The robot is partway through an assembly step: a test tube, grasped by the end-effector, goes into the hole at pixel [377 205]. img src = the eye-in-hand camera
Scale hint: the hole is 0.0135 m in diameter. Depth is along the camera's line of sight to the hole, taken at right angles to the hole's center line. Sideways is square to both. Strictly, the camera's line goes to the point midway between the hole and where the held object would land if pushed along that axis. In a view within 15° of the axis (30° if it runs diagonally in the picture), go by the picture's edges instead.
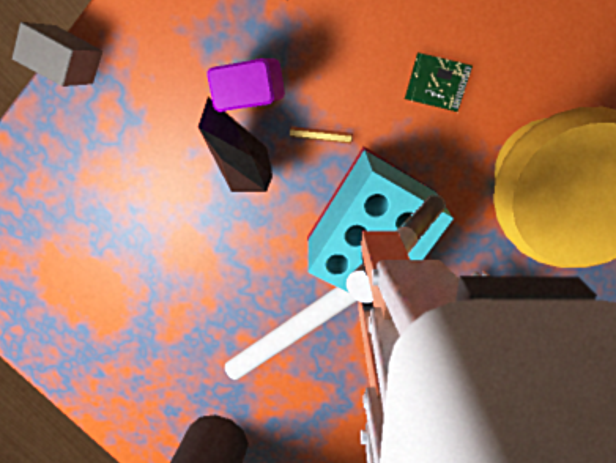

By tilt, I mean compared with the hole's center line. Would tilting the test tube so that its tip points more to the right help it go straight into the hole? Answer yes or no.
no
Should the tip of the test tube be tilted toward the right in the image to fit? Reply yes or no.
no
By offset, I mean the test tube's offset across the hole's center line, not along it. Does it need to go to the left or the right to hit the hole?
left
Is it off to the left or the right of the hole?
right
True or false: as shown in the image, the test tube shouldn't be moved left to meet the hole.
False
